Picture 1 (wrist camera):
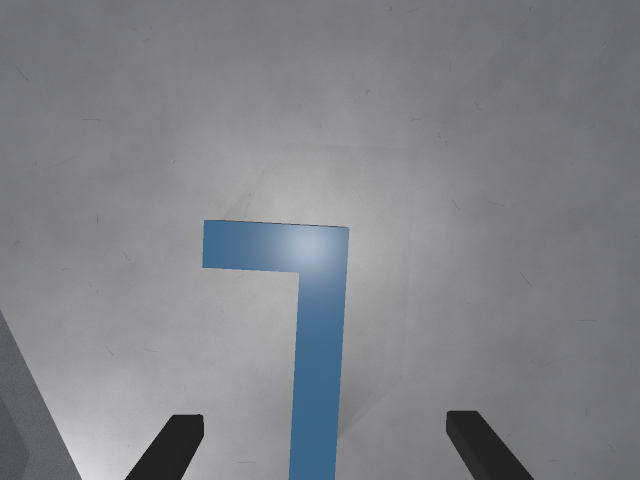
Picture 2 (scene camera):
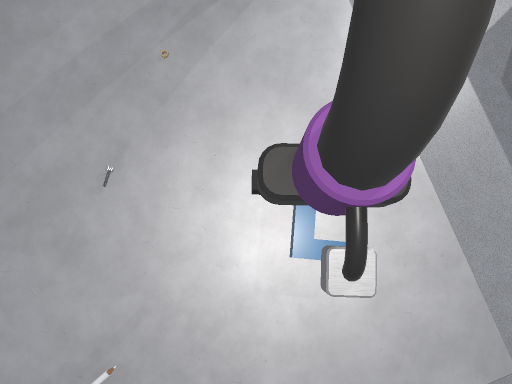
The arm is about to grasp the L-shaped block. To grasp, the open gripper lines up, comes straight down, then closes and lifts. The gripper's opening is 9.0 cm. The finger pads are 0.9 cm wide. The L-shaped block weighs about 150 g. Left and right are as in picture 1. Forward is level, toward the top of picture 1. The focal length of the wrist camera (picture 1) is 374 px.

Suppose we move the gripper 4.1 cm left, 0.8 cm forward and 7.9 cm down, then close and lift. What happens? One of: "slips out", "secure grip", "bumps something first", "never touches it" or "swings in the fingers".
bumps something first
